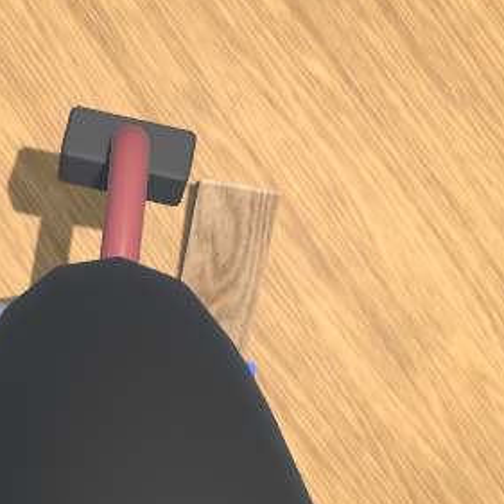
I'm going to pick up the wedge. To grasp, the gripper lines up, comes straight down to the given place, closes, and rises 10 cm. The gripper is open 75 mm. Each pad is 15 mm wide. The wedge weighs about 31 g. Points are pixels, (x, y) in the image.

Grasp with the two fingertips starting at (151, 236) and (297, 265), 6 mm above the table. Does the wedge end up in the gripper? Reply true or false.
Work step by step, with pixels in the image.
Way in: clear.
The fingers overlap it by 15 mm from their tips.
Width at the pads: 39 mm
Once gripped, the pads press on it head-on.
Weight: about 31 g
Center of mass: (226, 245), 3 mm horizontally from the middle of where it's gripped
The pads can hold that.
Answer: true
